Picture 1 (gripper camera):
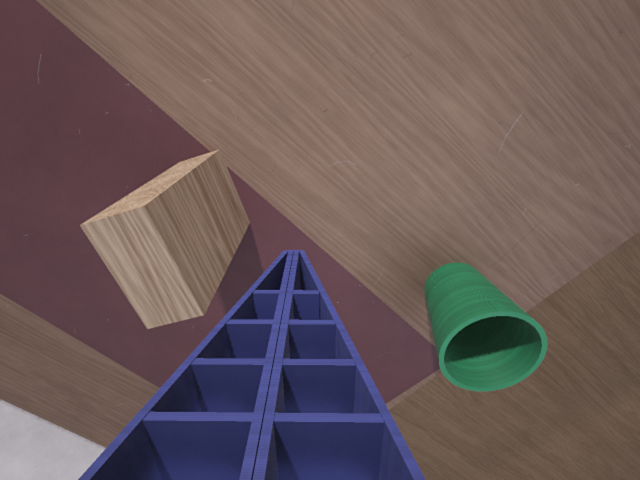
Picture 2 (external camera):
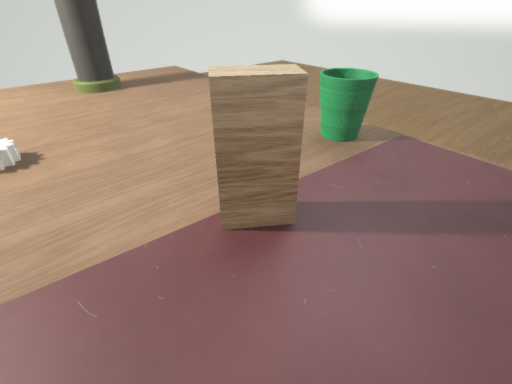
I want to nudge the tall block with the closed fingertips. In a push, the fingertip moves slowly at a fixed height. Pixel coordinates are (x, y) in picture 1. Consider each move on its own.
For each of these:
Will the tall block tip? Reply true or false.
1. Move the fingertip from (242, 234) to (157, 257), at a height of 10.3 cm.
true
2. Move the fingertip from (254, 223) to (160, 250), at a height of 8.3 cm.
true
